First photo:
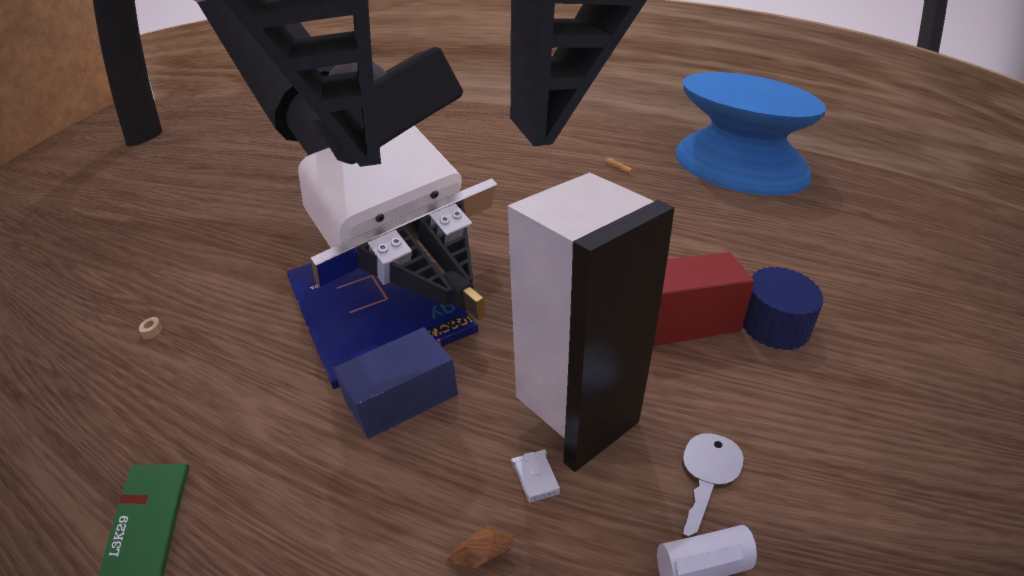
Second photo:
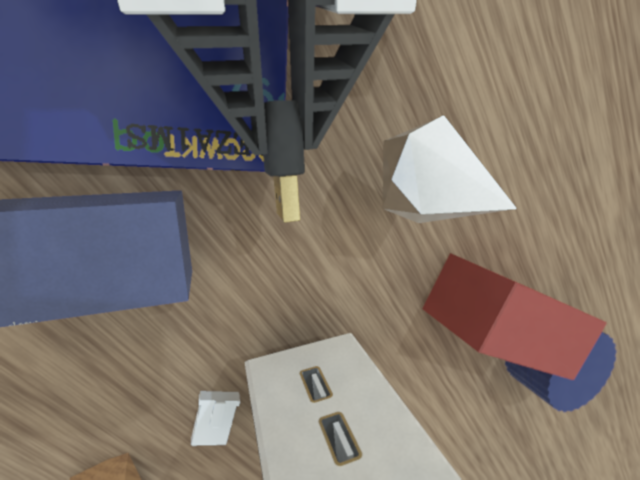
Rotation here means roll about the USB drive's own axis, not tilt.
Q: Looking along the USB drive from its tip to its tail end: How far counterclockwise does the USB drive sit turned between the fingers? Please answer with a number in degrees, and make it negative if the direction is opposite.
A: 0.0
